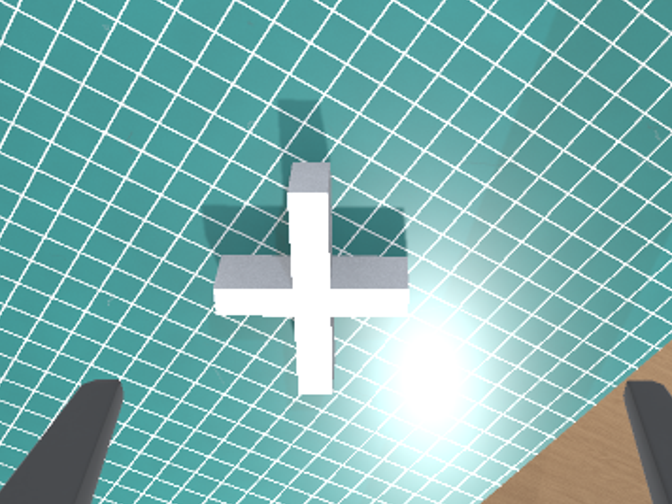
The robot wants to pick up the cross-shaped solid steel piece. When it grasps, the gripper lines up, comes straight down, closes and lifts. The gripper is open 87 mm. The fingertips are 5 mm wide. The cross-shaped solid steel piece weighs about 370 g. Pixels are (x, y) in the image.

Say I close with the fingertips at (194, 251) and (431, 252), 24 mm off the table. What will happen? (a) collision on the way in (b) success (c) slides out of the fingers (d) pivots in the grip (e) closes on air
e
